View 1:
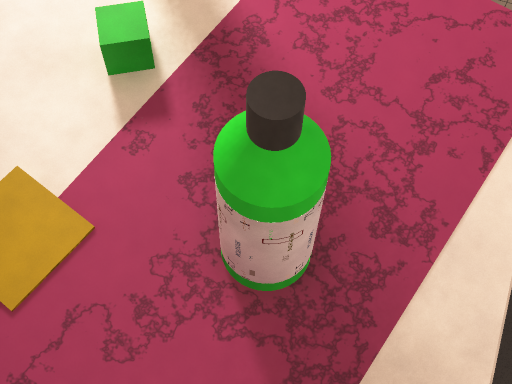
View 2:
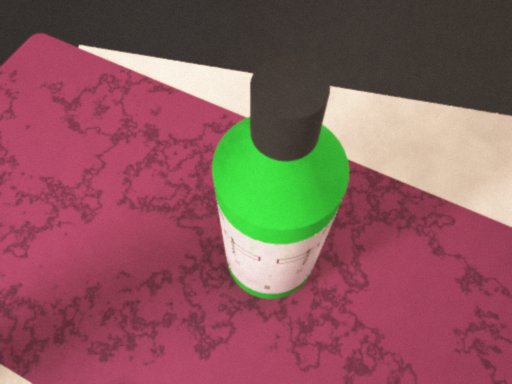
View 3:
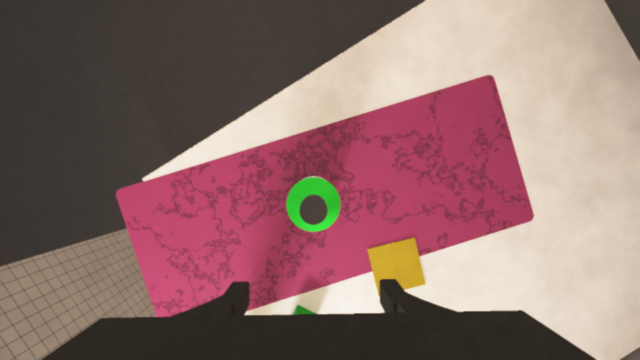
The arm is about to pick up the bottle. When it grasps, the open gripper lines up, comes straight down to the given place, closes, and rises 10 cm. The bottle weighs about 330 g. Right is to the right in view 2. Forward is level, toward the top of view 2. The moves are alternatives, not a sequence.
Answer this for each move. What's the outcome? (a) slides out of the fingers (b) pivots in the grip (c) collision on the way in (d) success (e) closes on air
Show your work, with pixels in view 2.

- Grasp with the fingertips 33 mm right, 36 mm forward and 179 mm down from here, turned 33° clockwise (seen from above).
Open fingertips: (305, 44) and (350, 160)
Their height above the table: 154 mm
Way in: clear.
Between the pads: nothing. They close 4 mm to the side of it.
Answer: e

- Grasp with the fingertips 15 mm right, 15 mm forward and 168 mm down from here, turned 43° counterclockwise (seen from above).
Open fingertips: (204, 120) and (369, 121)
Their height above the table: 165 mm
Way in: clear.
The fingers overlap it by 20 mm from their tips.
Width at the pads: 27 mm
Once gripped, the pads press on it head-on.
Weight: about 330 g
Center of mass: (275, 213), 2 mm horizontally from the middle of where it's gripped
The pads can hold that.
Answer: d

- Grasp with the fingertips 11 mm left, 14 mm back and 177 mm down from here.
Open fingertips: (162, 149) and (282, 255)
Their height above the table: 156 mm
Way in: clear.
Between the pads: nothing. They close 21 mm to the side of it.
Answer: e
